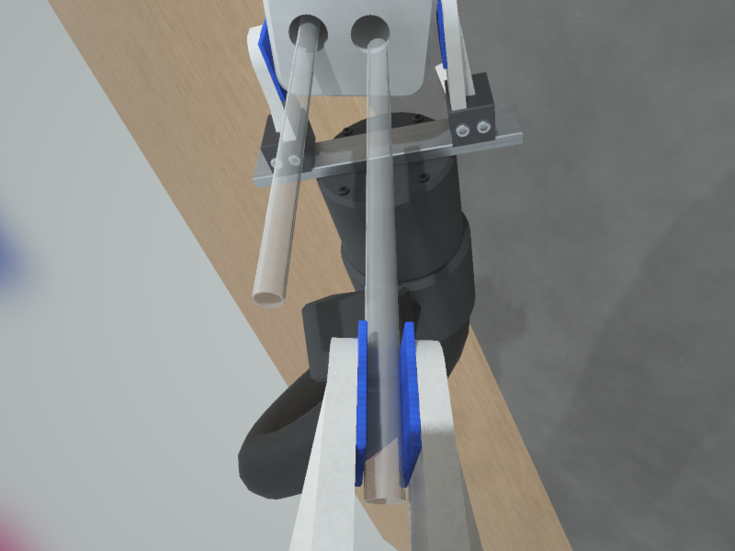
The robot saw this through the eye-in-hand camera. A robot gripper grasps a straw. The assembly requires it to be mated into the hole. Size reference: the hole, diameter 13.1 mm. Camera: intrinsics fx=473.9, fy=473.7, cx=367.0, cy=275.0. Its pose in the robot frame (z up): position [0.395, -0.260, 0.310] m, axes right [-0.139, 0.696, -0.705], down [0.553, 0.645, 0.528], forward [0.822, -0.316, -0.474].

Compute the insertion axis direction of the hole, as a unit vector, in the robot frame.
[0.00, -0.70, -0.71]
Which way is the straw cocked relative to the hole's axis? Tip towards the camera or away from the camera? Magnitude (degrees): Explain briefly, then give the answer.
Tip at x=378, y=48
50 mm back along its center line: x=379, y=155
If it were straight, that would be at x=378, y=155
The difference has a component of 0.0 px away from the camera
At about 2.93 px/mm, that's 0.0 / 2.93 = 0.0 mm
Its tail end leans asin(0.0 / 50) = 0° that way
So: 0 degrees
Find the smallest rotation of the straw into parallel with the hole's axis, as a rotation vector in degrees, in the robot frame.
[0, 0, 0]
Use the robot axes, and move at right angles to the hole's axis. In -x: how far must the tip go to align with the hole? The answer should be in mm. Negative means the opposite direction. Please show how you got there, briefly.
Move right ≈ -2.5 mm, along [-0.14, 0.70, -0.70]
Move away from the camera ≈ 0.2 mm, along [0.99, 0.10, -0.10]
x: -2.5 × -0.14 + 0.2 × 0.99 = 0.5 mm
So: -0.5
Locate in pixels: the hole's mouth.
x=370, y=34
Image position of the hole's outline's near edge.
x=370, y=14
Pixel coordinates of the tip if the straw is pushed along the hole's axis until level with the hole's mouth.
x=378, y=34
